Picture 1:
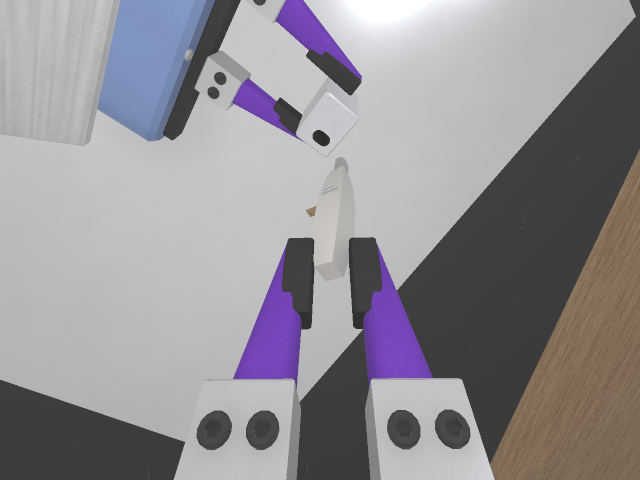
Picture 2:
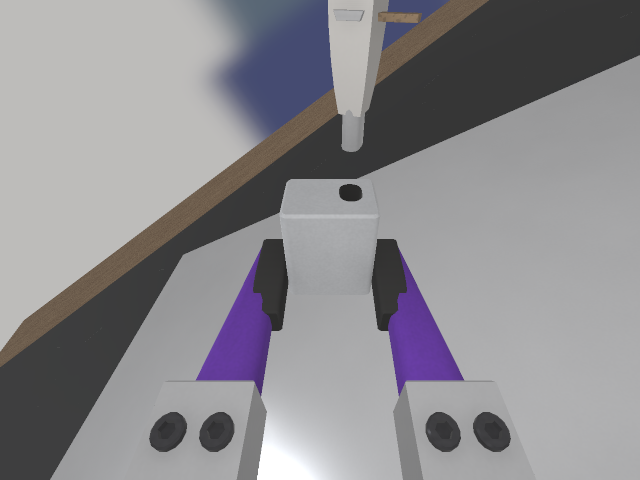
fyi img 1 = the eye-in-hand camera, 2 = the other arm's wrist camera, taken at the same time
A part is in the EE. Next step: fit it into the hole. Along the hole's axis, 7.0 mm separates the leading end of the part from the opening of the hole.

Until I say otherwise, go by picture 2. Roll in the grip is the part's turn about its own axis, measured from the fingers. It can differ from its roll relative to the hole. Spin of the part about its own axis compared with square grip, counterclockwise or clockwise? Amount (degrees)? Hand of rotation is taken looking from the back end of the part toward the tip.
28° counterclockwise
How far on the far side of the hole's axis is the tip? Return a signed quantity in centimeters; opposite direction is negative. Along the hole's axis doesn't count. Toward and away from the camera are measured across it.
1.3
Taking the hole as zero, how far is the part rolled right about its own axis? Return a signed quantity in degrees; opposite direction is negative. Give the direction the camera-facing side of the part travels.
-24
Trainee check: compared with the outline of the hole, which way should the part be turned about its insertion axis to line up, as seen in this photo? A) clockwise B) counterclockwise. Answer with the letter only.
B
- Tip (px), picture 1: [342, 164]
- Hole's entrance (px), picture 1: [321, 138]
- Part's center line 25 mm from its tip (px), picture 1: [338, 194]
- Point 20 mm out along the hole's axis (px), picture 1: [316, 159]
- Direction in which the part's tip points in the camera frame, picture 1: [0.09, -0.65, 0.75]
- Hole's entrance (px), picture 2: [350, 192]
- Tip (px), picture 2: [352, 146]
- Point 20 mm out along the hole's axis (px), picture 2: [354, 114]
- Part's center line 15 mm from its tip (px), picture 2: [355, 89]
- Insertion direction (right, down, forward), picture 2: [0.00, 0.77, 0.64]
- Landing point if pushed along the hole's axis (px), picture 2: [351, 168]
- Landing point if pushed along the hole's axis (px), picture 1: [342, 156]
